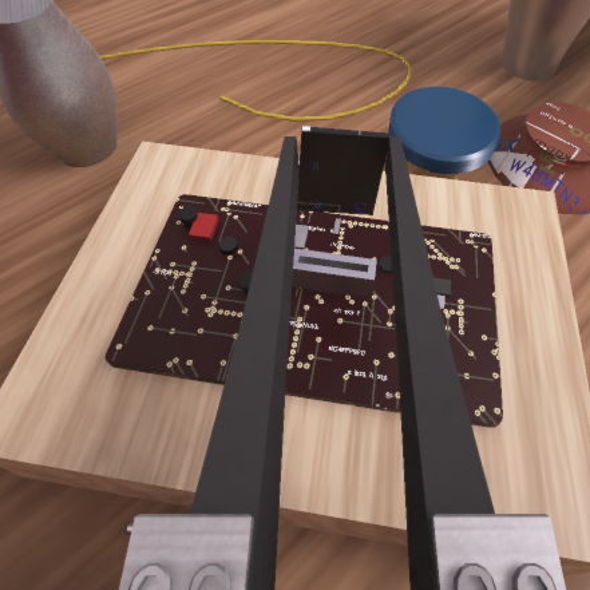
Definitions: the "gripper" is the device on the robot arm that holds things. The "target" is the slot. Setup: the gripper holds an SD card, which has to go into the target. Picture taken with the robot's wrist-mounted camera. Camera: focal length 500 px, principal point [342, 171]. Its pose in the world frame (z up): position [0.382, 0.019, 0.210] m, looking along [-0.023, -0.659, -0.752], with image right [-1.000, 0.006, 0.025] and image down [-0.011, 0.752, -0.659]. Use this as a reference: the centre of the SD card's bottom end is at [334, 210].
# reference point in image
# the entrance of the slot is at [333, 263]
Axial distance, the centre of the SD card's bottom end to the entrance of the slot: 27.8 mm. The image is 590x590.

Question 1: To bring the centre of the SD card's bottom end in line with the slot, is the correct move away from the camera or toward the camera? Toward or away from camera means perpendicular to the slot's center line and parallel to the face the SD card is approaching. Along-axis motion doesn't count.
Toward
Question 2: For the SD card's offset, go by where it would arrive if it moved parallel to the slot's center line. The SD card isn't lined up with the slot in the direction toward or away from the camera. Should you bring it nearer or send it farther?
Nearer
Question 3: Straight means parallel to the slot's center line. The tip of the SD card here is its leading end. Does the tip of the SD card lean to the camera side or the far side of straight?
It leans to the camera side, by 5.3°.
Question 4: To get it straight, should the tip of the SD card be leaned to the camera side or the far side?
Lean it 5.3° to the far side.
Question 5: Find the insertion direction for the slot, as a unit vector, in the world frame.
[0.00, 0.00, -1.00]
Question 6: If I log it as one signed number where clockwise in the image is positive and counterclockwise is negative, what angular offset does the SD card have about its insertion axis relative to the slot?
-8.2°
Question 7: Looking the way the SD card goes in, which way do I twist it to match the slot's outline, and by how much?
Clockwise, 8.2°
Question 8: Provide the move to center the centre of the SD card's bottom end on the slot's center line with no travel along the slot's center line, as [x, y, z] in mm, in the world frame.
[0.1, 2.5, 0.0]
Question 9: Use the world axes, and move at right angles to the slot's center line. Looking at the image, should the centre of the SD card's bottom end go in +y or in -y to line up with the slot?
+y
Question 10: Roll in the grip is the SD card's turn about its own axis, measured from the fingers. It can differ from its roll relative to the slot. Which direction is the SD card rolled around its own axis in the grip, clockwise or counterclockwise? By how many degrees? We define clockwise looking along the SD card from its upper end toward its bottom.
Counterclockwise, 0.4 degrees
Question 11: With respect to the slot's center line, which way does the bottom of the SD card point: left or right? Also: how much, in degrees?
Left, 4.7 degrees
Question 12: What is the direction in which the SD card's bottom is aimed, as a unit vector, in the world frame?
[0.08, 0.09, -0.99]
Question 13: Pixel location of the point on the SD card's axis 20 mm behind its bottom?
[341, 164]
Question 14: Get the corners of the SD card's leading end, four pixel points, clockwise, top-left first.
[296, 205], [372, 210], [372, 215], [296, 210]
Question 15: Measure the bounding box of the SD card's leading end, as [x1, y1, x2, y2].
[296, 205, 372, 215]
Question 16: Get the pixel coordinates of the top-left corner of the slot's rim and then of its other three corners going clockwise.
[299, 255], [368, 265], [367, 272], [298, 262]
